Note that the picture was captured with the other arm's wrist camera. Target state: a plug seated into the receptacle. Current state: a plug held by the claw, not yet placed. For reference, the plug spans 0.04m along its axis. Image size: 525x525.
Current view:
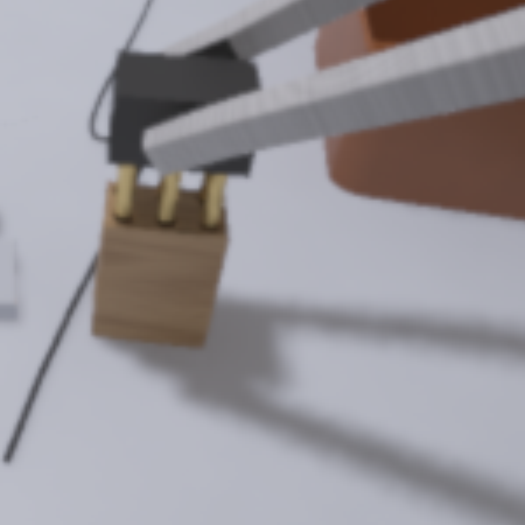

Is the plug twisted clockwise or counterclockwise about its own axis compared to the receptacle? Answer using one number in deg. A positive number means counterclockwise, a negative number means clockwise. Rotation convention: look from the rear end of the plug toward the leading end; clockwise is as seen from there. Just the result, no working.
0.0

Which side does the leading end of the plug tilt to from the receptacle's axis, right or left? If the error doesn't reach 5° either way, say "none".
none

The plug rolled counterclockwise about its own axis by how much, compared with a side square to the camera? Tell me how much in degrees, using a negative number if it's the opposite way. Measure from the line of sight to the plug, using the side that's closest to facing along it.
6.7

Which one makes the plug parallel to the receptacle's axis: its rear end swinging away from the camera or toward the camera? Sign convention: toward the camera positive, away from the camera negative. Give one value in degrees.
-0.3
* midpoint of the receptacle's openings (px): (166, 207)
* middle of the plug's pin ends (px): (165, 203)
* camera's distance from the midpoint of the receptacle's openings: 25.9 cm
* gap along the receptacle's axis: 1.3 mm
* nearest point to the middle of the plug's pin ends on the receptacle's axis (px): (166, 204)
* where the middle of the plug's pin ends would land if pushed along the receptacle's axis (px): (164, 207)
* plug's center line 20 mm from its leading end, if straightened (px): (175, 143)
